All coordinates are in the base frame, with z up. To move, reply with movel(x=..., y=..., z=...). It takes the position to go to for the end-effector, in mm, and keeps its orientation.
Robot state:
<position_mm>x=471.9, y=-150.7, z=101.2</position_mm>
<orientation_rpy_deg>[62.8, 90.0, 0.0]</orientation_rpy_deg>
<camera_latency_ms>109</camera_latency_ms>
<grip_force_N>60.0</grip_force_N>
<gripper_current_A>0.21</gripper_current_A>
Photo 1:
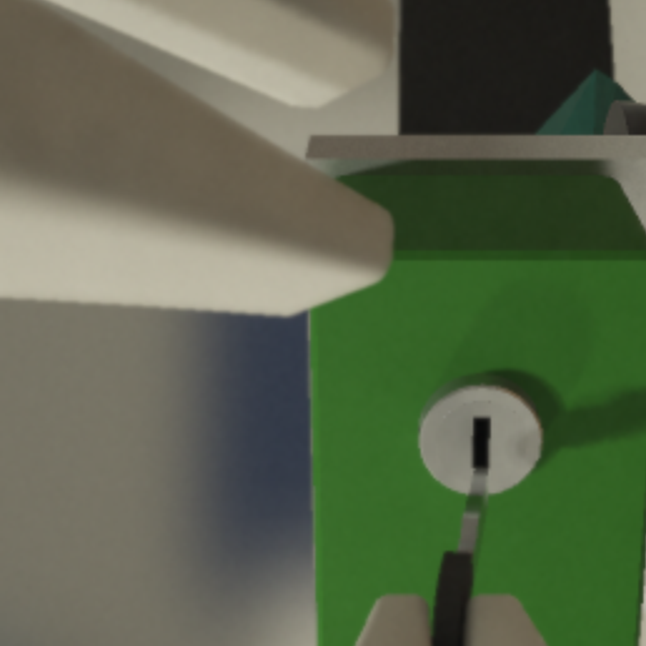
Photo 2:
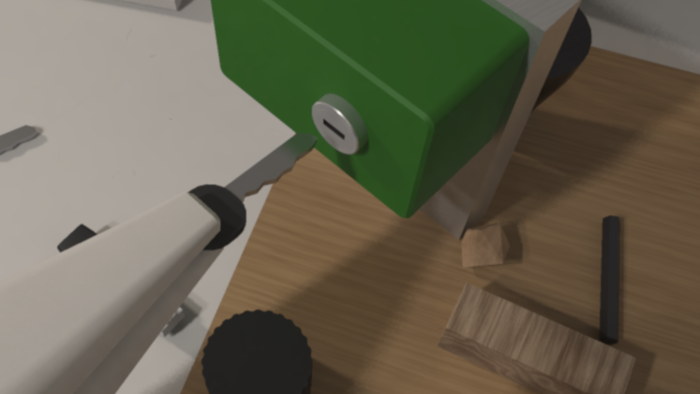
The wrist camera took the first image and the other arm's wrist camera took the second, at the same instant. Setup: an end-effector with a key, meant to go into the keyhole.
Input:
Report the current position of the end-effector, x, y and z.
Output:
x=471.9, y=-150.7, z=101.2
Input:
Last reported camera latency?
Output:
109 ms
